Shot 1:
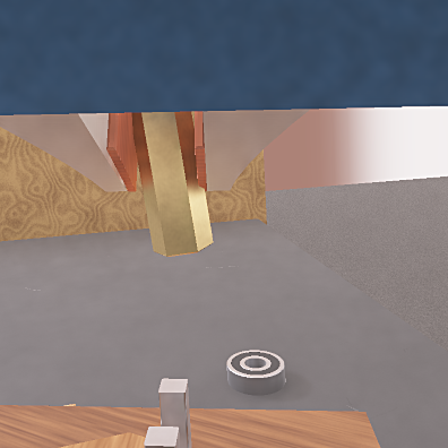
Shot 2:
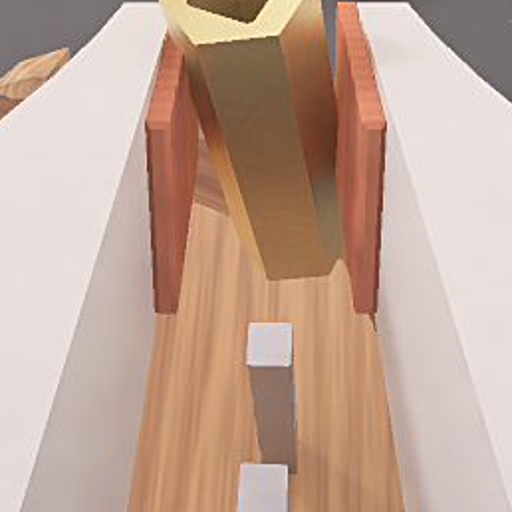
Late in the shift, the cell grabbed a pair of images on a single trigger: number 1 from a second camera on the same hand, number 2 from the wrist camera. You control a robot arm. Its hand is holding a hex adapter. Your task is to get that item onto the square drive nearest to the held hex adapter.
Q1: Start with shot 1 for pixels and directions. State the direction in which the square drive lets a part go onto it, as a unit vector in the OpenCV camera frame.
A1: [0.07, 0.99, 0.10]
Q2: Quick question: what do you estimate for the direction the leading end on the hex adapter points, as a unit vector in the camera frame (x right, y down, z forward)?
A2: [0.17, 0.98, 0.08]
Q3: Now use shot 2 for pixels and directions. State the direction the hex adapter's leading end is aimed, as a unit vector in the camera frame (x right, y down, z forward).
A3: [0.15, 0.68, 0.72]
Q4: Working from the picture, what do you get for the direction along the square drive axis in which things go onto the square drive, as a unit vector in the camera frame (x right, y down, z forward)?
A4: [0.04, 0.68, 0.73]
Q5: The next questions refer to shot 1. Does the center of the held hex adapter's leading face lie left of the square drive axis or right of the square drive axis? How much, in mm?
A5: right, 4.4 mm
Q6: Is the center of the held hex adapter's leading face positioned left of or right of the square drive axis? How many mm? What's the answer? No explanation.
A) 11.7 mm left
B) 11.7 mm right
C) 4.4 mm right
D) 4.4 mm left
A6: C
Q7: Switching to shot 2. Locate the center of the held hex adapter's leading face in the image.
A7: (296, 232)
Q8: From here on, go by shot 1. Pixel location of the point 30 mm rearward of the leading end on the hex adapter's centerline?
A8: (161, 118)
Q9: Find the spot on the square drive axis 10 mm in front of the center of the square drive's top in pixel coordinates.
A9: (170, 345)
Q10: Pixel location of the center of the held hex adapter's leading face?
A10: (183, 248)
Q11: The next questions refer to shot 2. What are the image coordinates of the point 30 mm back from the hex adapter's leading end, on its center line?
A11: (256, 68)
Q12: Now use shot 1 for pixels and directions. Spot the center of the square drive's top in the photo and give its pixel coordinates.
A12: (173, 385)
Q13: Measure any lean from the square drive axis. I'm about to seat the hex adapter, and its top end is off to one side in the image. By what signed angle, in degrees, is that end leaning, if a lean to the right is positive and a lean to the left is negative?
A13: -6°
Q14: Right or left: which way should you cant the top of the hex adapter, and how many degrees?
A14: Right, 6 degrees
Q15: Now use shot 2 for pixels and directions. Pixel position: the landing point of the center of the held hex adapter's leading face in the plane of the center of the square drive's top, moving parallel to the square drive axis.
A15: (301, 353)
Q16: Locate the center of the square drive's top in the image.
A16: (269, 343)
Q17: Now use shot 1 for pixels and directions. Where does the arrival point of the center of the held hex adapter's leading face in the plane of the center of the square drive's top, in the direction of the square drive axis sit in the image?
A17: (192, 388)
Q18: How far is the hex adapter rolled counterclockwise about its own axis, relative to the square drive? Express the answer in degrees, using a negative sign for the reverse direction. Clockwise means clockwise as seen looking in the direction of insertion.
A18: -26
